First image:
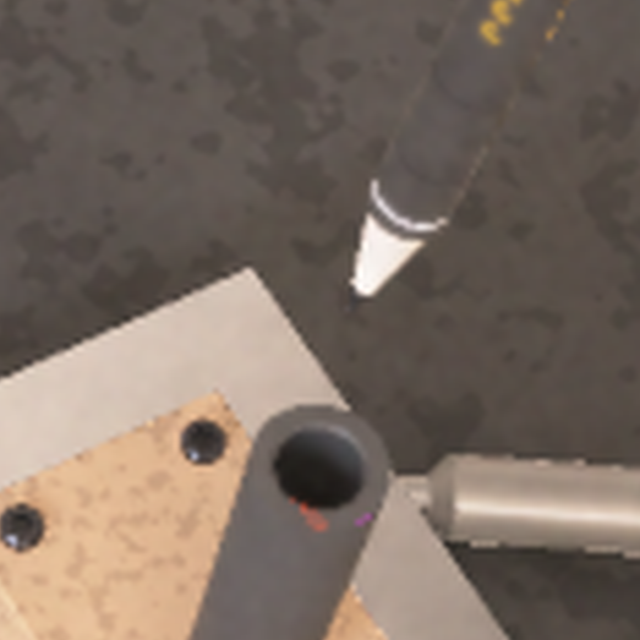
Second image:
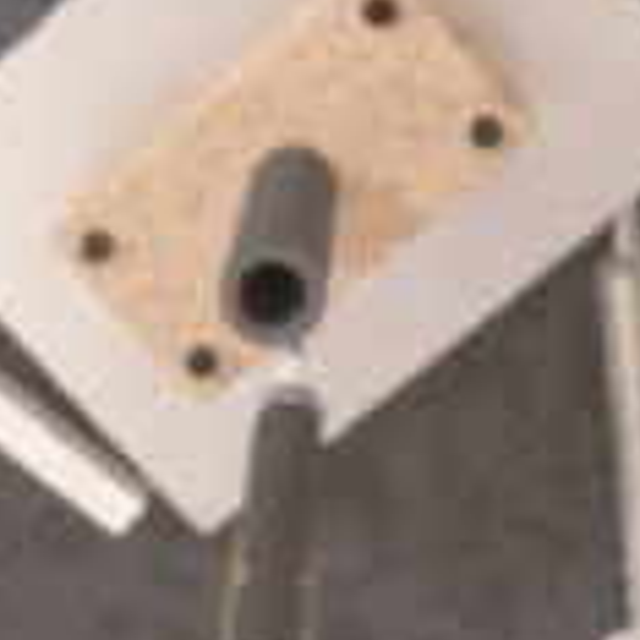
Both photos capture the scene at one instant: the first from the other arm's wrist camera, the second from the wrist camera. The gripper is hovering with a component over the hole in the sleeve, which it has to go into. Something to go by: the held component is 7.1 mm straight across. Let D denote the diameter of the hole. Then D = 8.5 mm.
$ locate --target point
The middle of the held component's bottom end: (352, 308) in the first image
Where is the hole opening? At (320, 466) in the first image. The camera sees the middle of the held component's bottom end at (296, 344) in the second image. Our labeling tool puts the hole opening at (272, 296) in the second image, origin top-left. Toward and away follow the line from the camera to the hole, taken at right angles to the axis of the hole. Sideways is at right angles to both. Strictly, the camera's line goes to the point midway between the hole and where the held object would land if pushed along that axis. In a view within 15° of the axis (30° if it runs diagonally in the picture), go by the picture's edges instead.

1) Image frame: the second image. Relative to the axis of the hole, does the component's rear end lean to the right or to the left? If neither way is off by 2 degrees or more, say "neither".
neither
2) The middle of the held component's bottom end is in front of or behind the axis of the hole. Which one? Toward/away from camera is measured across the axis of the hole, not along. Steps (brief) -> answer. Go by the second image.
The second image: leading end at (296, 344), hole at (272, 296)
The first image: leading end at (352, 308), hole at (320, 466)
Let g be the gap along the axis, d the offset away from the second image's camera, and s the offset to the right in the second image
s ≈ 3.7 mm
In the second image it looks 4.7 mm out along the axis: 0.33 g + 0.94 d - 0.02 s = 4.7
In the first image it looks 13.7 mm out along the axis: 0.51 g + 0.86 s = 13.7
Solving: g = 20.6 mm, d = -2.2 mm
Answer: In front
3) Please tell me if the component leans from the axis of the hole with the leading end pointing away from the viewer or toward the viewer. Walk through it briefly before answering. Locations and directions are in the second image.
Leading end at (296, 344)
50 mm back along its center line: (271, 594)
If it were straight, that would be at (266, 546)
The difference has a component of 47.5 px away from the viewer
At about 10.26 px/mm, that's 47.5 / 10.26 = 4.6 mm
Its rear end leans asin(4.6 / 50) = 5° that way, so its leading end points toward the viewer
Answer: Toward
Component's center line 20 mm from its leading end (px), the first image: (419, 182)
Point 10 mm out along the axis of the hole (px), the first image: (340, 413)
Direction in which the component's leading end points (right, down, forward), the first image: [-0.15, 0.56, 0.81]
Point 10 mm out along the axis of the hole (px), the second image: (266, 323)
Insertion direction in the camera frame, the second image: [0.04, -0.19, 0.98]
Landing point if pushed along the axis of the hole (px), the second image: (305, 285)
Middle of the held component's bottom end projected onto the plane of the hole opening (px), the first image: (311, 426)
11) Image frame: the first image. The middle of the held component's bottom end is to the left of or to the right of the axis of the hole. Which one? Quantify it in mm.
Left, 2.1 mm
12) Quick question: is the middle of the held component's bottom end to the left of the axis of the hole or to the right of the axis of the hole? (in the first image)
Left
